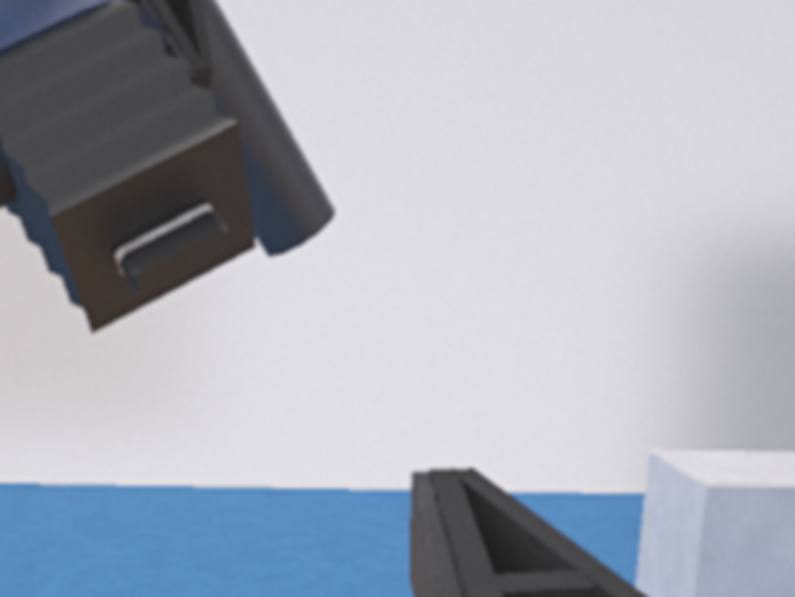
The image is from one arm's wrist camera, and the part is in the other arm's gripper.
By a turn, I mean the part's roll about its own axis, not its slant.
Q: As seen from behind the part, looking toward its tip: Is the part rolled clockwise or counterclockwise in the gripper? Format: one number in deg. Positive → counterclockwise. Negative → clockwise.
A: -11
